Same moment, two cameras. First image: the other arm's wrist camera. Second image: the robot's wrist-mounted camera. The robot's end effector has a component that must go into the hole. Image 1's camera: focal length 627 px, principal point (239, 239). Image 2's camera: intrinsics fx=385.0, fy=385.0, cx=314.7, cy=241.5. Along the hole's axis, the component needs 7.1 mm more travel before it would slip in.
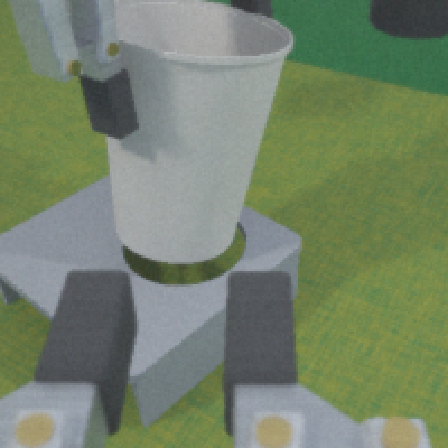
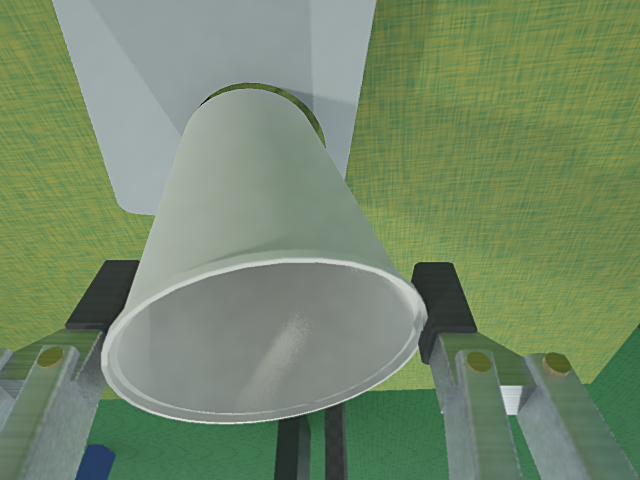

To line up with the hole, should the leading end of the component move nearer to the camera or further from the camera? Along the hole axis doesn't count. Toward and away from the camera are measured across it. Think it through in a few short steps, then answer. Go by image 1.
Image 1: tip at (175, 228), hole at (184, 242)
Image 2: tip at (251, 152), hole at (258, 150)
Let g be the gap along the axis, d the offset away from image 1's camera, and s the offset to the right in image 1
s ≈ -3.3 mm
In image 1 it looks 6.2 mm out along the axis: 0.76 g + 0.65 d + 0.01 s = 6.2
In image 2 it looks 1.5 mm out along the axis: 0.52 g - 0.76 d + 0.39 s = 1.5
Solving: g = 7.2 mm, d = 1.2 mm
So: nearer
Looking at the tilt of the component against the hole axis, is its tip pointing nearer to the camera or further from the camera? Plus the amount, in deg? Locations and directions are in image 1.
nearer, 6°
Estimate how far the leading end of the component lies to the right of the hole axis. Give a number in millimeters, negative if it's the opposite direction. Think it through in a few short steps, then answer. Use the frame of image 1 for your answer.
Tip at (175, 228), hole at (184, 242)
Gap along the axis ≈ 7.1 mm
Pushed straight in, it lands at (177, 241)
Its miss has a component of 7.5 px to the left
Scale that way ≈ 2.3 px/mm
Offset = 7.5 / 2.3 = 3.3 mm
So: -3.3
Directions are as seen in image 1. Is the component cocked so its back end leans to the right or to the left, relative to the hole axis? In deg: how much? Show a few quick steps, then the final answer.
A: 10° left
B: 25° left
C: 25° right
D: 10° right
Tip at (175, 228)
50 mm back along its center line: (185, 120)
If it were straight, that would be at (162, 127)
The difference has a component of 23.1 px to the right
At about 2.63 px/mm, that's 23.1 / 2.63 = 8.8 mm
Its back end leans asin(8.8 / 50) = 10° that way, so its tip points to the left
So: D
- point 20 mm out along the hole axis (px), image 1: (180, 205)
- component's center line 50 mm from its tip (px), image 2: (262, 247)
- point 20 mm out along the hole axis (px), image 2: (251, 179)
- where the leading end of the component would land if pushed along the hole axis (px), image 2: (253, 143)
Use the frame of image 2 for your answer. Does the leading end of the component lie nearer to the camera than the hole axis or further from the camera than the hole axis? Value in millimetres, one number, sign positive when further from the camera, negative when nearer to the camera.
-2.5
